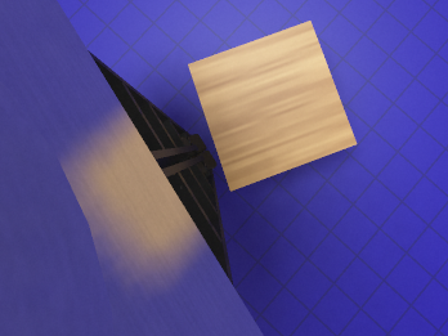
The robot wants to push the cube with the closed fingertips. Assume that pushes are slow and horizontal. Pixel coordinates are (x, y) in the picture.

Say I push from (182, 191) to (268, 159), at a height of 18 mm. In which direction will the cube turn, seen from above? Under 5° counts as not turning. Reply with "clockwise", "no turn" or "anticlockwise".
anticlockwise
